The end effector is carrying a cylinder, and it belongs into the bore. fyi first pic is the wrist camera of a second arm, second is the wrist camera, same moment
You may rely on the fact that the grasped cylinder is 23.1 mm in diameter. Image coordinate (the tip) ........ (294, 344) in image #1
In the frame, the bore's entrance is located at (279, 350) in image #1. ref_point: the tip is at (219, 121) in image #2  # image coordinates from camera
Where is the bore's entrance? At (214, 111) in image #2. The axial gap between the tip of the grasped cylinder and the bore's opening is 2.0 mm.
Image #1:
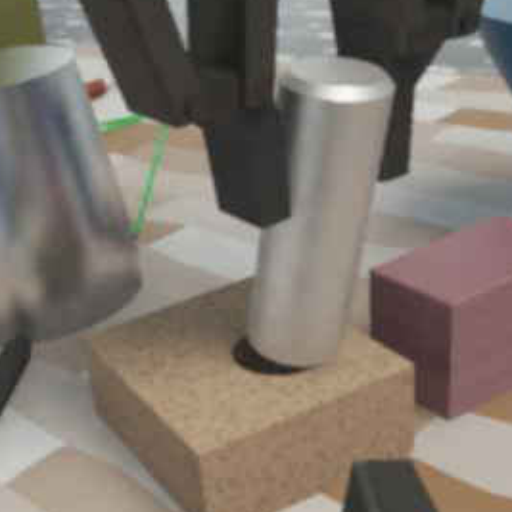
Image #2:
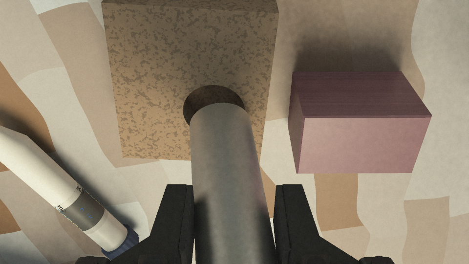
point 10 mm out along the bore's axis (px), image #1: (276, 314)
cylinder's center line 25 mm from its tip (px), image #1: (308, 254)
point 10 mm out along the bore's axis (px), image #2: (212, 127)
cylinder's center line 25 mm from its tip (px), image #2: (226, 173)
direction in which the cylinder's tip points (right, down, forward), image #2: [-0.11, -0.72, 0.69]
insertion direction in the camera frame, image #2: [0.00, -0.60, 0.80]
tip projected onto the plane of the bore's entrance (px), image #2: (220, 118)
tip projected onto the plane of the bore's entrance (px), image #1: (295, 351)

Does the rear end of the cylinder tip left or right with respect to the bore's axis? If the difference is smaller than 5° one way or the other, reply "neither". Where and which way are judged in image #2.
right

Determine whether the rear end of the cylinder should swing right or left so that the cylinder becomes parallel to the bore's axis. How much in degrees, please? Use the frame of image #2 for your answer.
7.0° left

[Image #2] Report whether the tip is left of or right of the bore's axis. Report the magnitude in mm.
2 mm right

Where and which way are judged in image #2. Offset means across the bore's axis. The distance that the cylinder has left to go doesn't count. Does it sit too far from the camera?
Yes.

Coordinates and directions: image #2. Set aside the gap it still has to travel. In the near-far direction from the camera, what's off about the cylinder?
It's too far from the camera.

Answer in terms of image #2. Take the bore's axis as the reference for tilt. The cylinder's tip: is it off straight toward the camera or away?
Toward, by 8.8°.
